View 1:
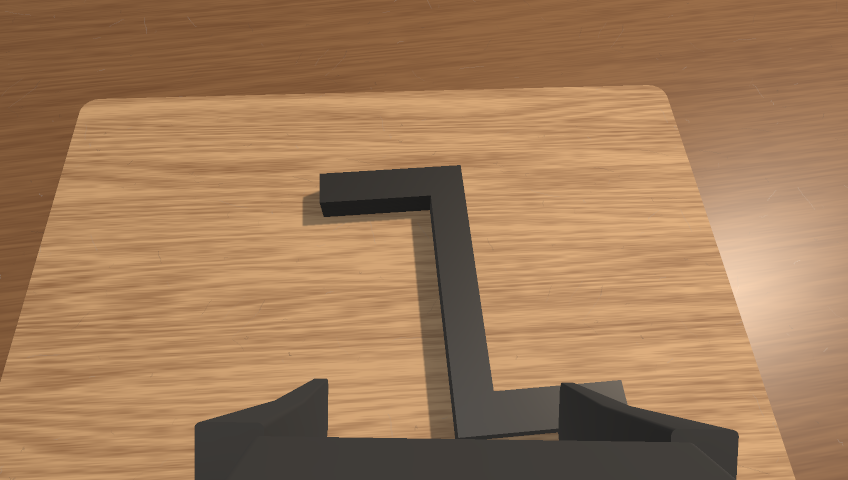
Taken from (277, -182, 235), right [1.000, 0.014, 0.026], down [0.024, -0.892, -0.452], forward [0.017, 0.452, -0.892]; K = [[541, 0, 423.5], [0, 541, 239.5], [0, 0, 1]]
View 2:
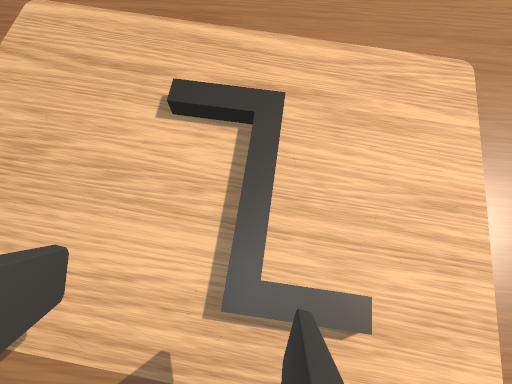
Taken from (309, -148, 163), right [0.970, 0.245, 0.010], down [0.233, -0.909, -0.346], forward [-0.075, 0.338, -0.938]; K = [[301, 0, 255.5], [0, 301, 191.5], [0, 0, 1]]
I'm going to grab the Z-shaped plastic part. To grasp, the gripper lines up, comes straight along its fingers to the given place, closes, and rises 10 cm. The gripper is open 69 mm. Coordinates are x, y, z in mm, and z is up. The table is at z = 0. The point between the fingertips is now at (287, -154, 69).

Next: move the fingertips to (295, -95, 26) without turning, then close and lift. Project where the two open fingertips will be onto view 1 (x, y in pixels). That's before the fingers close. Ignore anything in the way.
(374, 280) and (539, 283)

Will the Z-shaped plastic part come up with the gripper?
No
